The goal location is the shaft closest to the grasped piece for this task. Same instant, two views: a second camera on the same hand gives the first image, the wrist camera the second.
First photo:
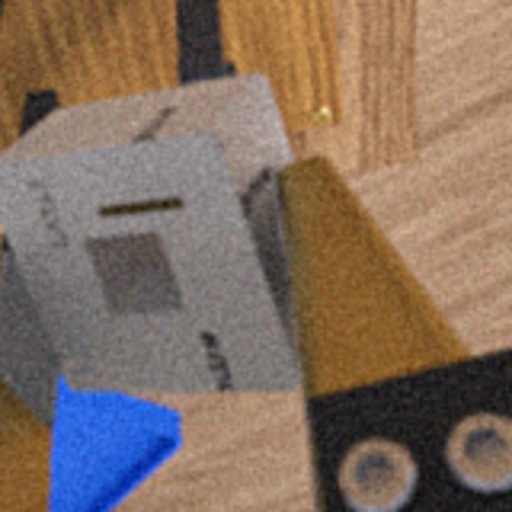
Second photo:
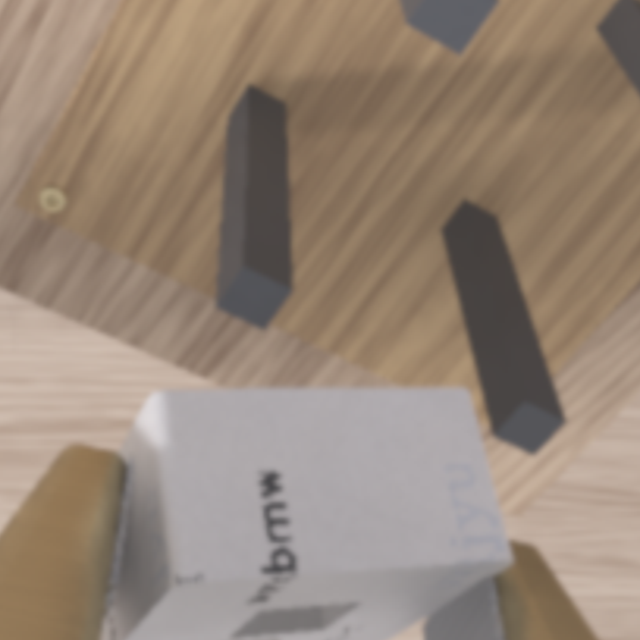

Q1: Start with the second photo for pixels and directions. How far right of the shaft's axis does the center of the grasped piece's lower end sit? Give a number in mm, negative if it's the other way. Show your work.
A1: Leading end at (266, 453), shaft at (254, 299)
Gap along the axis ≈ 26.4 mm
Pushed straight on, it lands at (266, 317)
Its miss has a component of 12.3 px right
Scale that way ≈ 7.58 px/mm
Offset = 12.3 / 7.58 = 1.6 mm
=> 1.6
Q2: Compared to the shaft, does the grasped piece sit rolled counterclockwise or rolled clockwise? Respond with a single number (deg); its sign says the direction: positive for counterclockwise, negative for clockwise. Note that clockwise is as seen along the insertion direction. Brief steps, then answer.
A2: Across its leading end, its midline runs from (113, 457) to (405, 449)
Matched to the shaft, that would run from (125, 442) to (387, 462)
So it's rolled about 13° counterclockwise
=> 13
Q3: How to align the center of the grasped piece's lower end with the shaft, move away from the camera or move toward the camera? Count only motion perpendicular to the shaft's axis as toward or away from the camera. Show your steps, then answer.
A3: The second photo: leading end at (266, 453), shaft at (254, 299)
The first photo: leading end at (190, 202), shaft at (203, 89)
Let g be the gap along the axis, d the offset away from the second photo's camera, and s the offset to the right in the second photo
s ≈ 1.6 mm
In the second photo it looks 17.4 mm out along the axis: 0.57 g + 0.82 d - 0.01 s = 17.4
In the first photo it looks 16.1 mm out along the axis: 0.65 g - 0.62 d + 0.44 s = 16.1
Solving: g = 26.4 mm, d = 2.9 mm
=> Toward
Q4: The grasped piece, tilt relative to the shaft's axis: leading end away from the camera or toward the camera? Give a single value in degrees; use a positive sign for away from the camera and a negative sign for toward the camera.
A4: -27
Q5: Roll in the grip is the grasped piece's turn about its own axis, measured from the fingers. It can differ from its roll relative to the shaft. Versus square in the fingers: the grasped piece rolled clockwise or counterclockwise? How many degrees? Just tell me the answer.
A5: Clockwise, 4°
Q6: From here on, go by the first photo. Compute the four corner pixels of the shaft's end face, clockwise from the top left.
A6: (178, 76), (222, 69), (229, 103), (185, 109)
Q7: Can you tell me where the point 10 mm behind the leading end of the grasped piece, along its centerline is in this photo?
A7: (162, 238)
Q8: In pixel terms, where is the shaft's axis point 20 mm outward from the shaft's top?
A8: (209, 175)
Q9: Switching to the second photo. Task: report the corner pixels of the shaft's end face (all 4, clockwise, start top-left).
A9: (243, 266), (293, 290), (264, 331), (215, 307)
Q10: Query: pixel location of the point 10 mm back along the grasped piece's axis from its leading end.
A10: (280, 539)
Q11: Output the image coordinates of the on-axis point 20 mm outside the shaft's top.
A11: (252, 396)
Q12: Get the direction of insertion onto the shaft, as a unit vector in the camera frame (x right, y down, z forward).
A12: [-0.02, -0.55, 0.84]
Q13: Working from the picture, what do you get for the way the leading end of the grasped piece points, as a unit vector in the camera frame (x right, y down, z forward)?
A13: [-0.16, -0.86, 0.48]
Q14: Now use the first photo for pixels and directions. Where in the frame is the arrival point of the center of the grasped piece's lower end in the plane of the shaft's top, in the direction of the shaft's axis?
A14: (185, 84)
